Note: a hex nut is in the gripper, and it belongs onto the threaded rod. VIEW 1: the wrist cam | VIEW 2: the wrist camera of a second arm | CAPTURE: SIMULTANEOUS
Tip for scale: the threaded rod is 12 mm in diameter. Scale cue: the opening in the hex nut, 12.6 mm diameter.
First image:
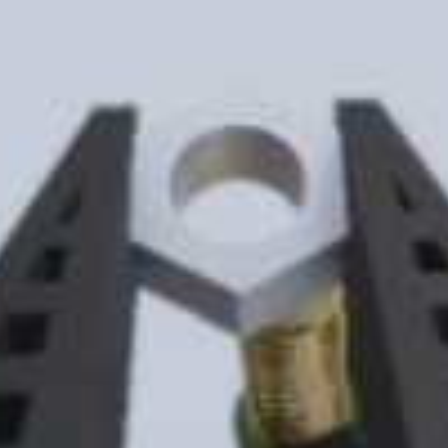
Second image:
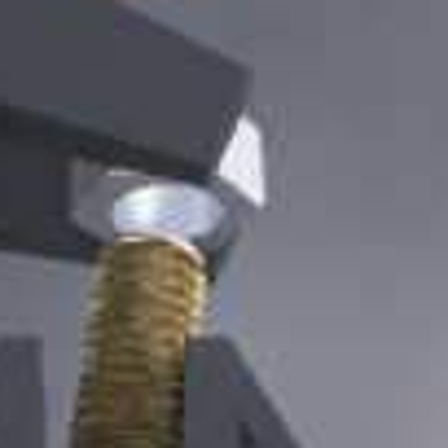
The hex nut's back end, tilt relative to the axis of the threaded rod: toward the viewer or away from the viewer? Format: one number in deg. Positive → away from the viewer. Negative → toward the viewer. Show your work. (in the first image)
If it were straight, the hex nut would be seen about 37° from end-on
It's seen about 29° from end-on
Its back end leans 37 - 29 = 8° toward the viewer, so its leading end points away from the viewer
Answer: -8

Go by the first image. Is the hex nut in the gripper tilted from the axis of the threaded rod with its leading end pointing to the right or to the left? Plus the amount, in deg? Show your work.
Leading end at [238, 236]
10 mm back along its center line: [237, 183]
If it were straight, that would be at [229, 170]
The difference has a component of 6.6 px to the right
At about 10.91 px/mm, that's 6.6 / 10.91 = 0.6 mm
Its back end leans asin(0.6 / 10) = 3° that way, so its leading end points to the left
Answer: 3° left

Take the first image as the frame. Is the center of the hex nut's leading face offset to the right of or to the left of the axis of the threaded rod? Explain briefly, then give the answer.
Leading end at [238, 236], threaded rod at [286, 284]
Gap along the axis ≈ 8.7 mm
Pushed straight on, it lands at [245, 286]
Its miss has a component of 40.2 px to the left
Scale that way ≈ 9.6 px/mm
Offset = 40.2 / 9.6 = 4.2 mm
Answer: Left
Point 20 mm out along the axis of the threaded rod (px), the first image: [274, 159]
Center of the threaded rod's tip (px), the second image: [153, 260]
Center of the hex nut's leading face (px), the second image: [166, 214]
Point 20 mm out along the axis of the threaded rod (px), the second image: [175, 111]
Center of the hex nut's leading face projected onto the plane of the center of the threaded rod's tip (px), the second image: [157, 280]

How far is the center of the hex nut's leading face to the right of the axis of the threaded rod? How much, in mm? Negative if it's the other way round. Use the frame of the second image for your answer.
0.7
